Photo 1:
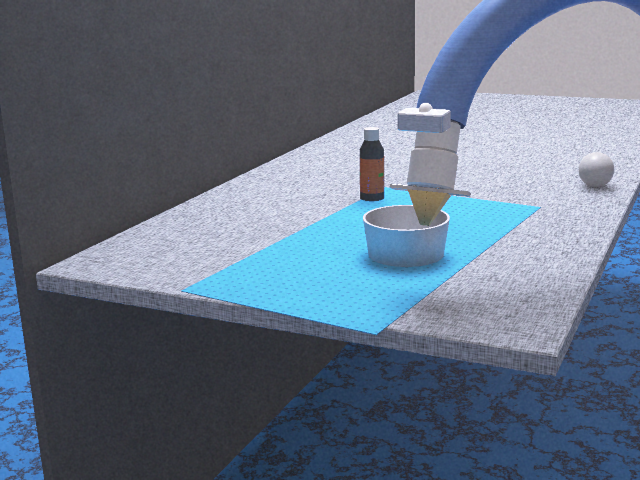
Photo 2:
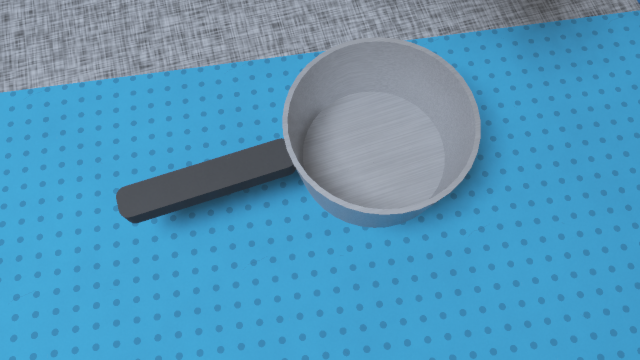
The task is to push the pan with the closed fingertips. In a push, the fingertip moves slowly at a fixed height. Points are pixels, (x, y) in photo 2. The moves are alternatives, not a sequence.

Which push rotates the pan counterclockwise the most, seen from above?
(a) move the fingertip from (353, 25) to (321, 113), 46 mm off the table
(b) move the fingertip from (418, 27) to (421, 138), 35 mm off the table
(a)

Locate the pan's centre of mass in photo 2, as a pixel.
(366, 146)
